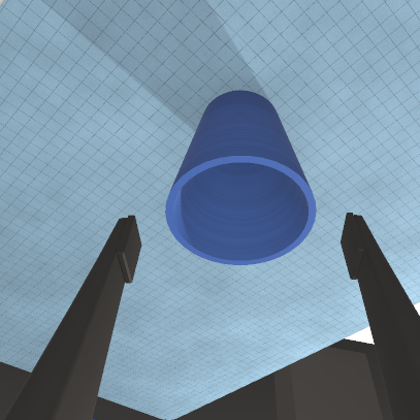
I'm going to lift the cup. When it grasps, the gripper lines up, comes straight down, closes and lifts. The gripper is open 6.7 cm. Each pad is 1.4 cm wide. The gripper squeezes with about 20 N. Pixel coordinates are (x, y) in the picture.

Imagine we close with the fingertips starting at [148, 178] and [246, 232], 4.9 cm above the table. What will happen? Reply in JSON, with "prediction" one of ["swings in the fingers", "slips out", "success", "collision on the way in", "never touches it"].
{"prediction": "slips out"}
